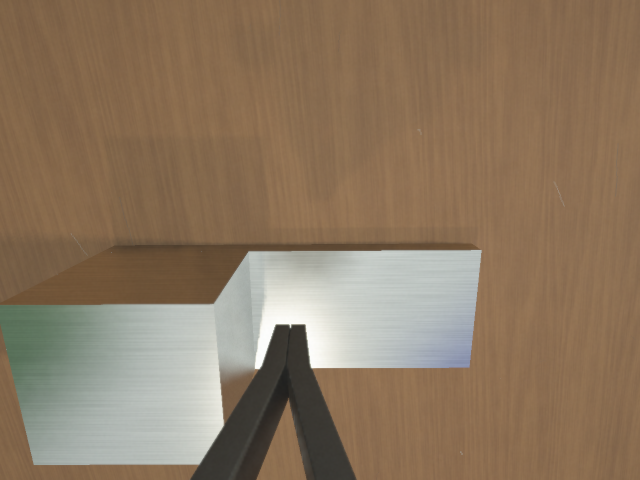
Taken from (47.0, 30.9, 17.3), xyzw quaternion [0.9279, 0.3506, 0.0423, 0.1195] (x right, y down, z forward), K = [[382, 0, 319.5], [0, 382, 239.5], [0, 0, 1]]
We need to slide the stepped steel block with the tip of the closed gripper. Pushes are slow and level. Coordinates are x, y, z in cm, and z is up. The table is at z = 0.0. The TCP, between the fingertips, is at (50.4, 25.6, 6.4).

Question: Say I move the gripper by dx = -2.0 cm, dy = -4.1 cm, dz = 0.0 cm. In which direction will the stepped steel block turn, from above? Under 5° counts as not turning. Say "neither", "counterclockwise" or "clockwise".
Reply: neither
